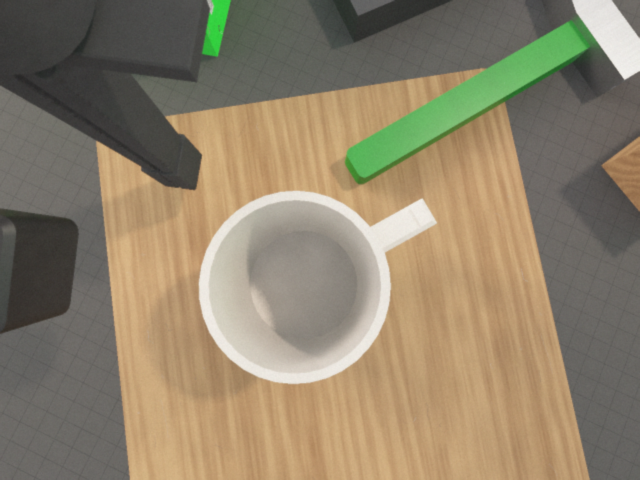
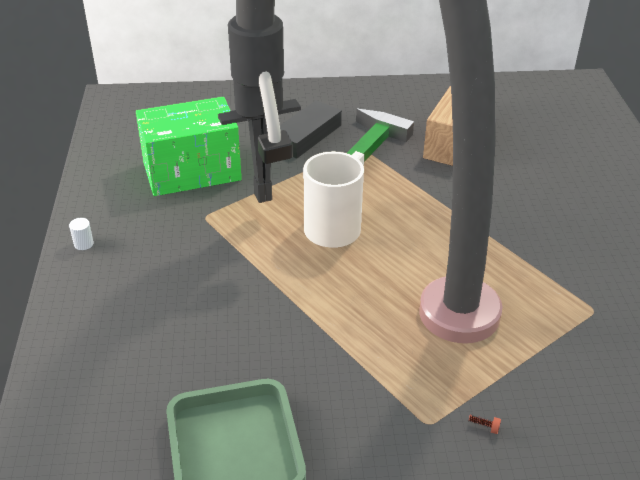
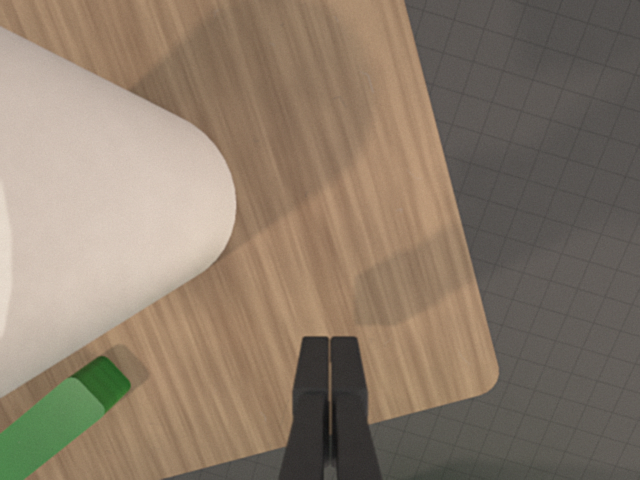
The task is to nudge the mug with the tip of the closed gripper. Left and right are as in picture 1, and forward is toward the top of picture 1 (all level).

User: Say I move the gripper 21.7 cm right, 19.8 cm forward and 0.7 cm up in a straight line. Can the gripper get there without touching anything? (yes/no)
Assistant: yes
